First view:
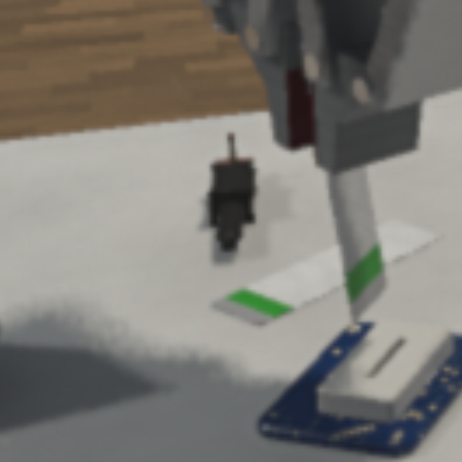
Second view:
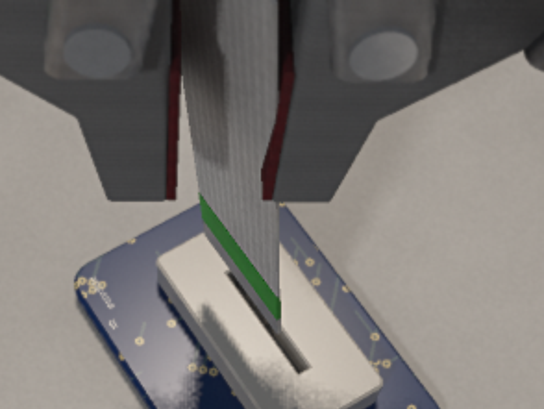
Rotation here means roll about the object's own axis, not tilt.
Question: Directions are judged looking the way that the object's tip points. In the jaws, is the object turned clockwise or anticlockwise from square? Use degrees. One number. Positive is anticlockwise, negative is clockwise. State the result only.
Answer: 32
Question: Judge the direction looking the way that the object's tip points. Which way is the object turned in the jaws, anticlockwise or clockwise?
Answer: anticlockwise
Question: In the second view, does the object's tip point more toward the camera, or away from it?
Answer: away
